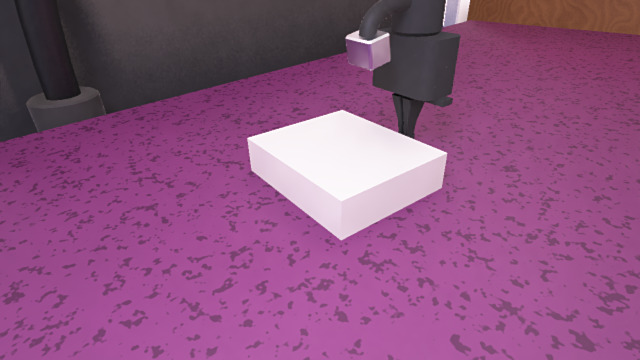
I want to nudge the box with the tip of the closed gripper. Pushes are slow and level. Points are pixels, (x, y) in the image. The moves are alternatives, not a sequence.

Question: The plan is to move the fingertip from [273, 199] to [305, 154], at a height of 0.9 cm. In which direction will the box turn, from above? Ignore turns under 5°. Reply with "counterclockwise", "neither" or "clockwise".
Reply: clockwise

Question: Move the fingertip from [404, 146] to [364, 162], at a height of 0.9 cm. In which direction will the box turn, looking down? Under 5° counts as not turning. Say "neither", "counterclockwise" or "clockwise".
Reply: neither

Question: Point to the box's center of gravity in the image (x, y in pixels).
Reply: [341, 162]
